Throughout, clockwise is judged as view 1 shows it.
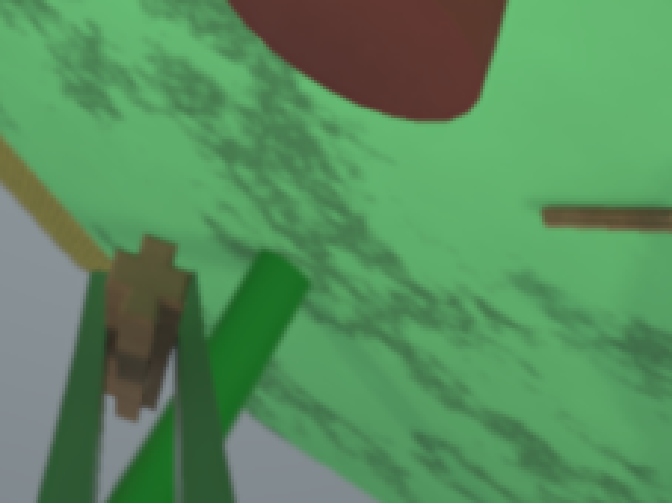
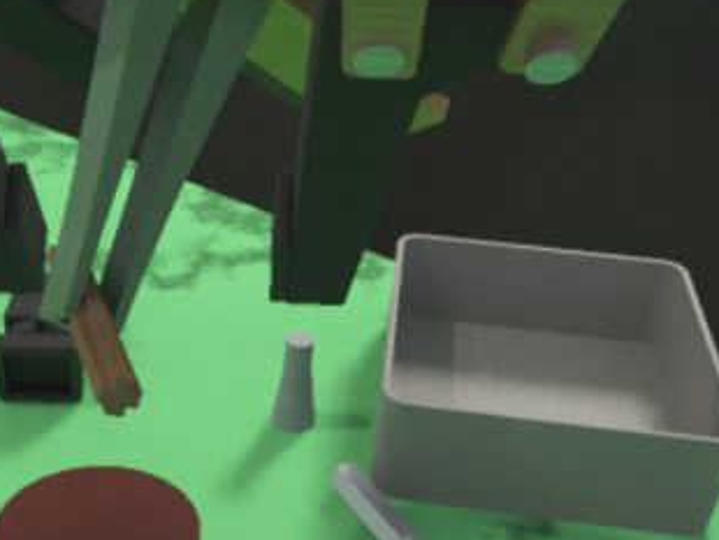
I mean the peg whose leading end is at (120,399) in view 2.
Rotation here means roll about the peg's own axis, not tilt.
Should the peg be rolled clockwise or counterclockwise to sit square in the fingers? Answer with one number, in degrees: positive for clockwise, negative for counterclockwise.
-16
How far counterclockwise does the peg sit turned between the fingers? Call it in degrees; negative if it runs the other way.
-16
